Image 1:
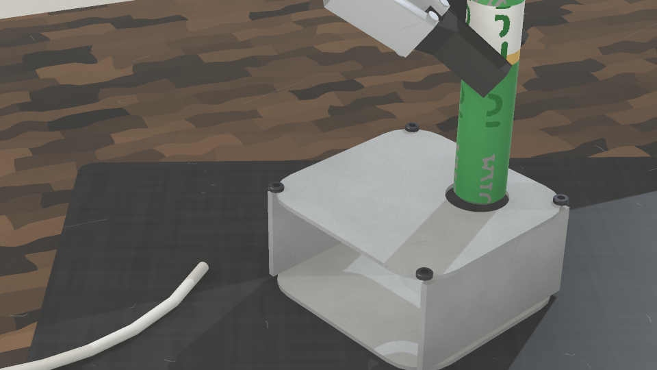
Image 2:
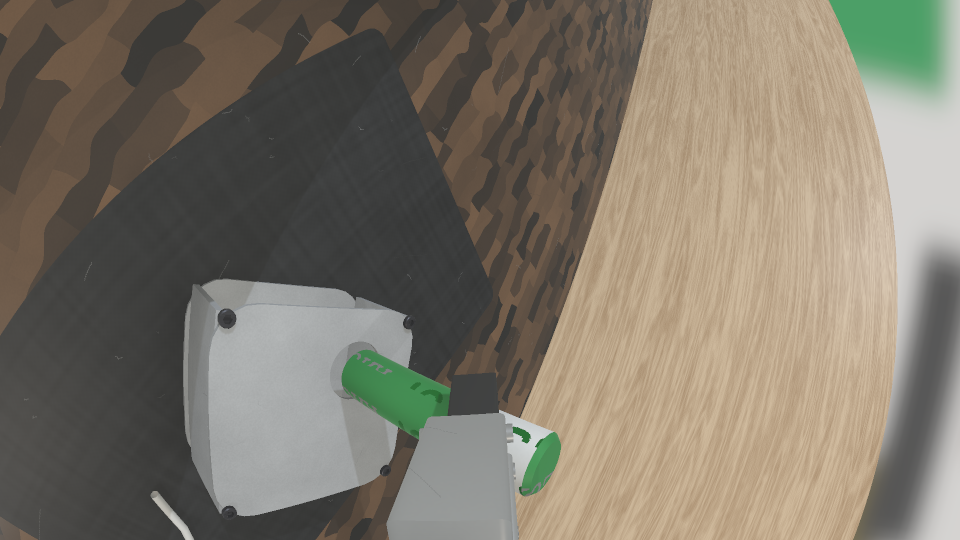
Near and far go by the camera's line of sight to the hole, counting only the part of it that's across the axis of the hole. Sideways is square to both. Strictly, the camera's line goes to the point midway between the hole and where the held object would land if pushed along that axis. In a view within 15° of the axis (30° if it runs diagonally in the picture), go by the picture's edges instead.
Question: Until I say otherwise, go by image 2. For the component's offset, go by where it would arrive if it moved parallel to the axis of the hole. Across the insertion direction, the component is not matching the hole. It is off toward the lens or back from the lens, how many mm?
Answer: Back from the lens, 1.1 mm.
